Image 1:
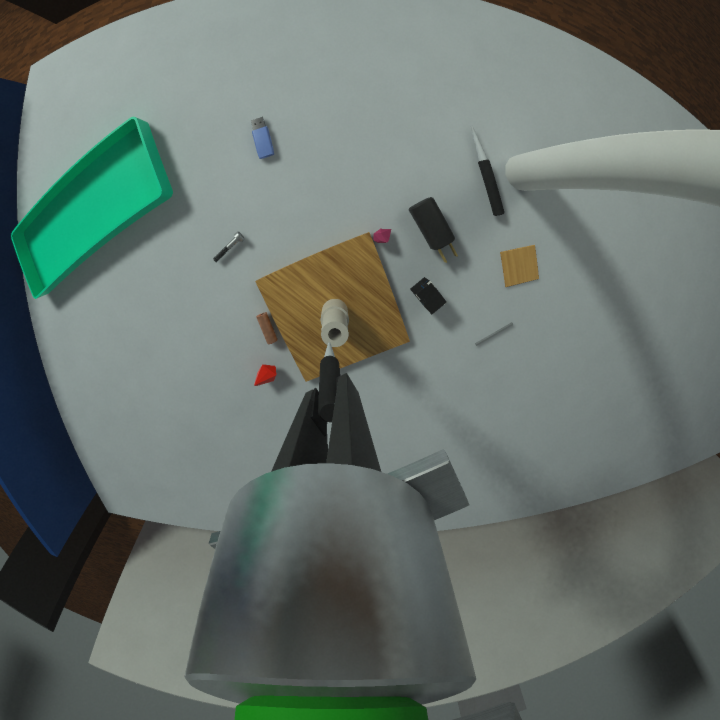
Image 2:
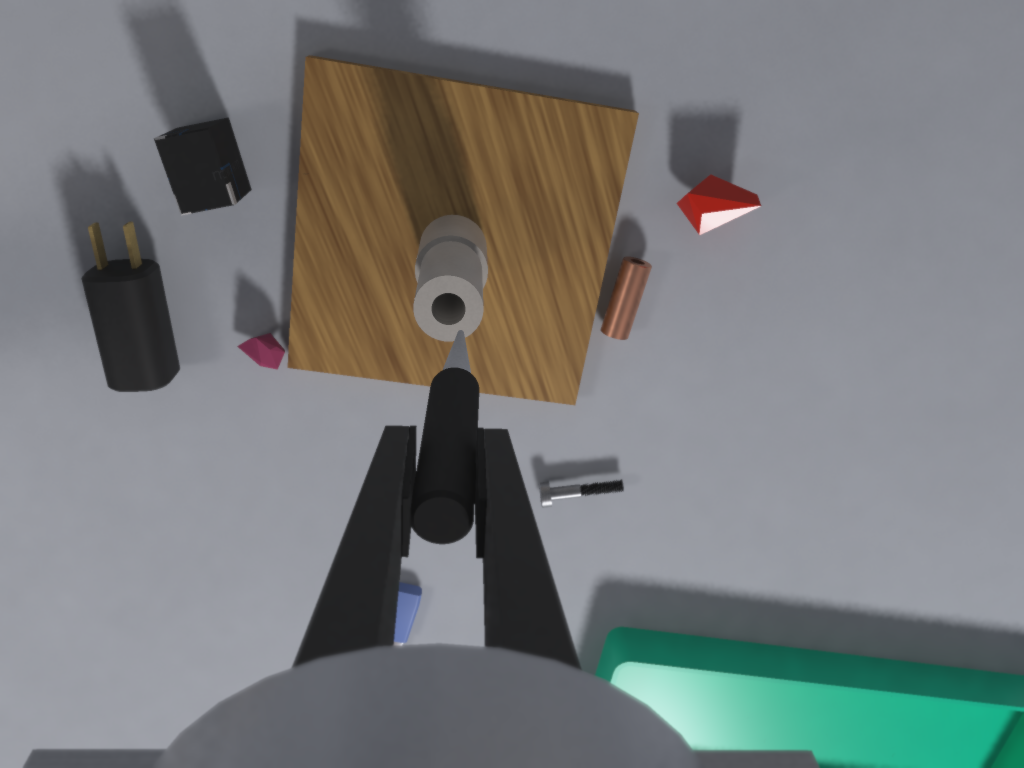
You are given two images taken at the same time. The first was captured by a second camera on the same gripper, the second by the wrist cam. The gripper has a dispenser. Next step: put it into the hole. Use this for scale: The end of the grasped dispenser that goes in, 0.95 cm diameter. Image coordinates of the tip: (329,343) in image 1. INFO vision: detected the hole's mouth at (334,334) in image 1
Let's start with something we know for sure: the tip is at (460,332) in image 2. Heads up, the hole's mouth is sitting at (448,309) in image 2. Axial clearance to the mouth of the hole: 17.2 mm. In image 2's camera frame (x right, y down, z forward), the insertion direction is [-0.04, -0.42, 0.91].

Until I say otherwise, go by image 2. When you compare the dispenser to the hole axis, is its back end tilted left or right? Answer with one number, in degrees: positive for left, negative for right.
1
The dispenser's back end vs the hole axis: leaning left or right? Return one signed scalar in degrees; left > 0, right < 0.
1
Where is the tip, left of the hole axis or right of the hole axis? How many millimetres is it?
4.2 mm right
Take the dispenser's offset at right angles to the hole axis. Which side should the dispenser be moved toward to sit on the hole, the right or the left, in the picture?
left
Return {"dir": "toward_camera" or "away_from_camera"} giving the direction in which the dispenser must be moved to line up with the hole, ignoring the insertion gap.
{"dir": "toward_camera"}
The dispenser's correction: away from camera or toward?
Toward the camera.
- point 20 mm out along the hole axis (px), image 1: (334,343)
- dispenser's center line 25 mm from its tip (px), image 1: (329,356)
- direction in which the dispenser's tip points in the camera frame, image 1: [-0.09, -0.41, 0.91]
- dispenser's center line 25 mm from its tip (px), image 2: (457,367)
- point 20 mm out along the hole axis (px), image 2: (446,332)
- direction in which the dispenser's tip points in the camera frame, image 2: [-0.02, -0.42, 0.91]
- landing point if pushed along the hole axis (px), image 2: (461,312)
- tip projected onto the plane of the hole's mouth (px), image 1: (329,335)
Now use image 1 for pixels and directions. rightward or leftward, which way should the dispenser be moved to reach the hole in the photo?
rightward
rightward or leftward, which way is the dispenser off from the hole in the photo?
leftward
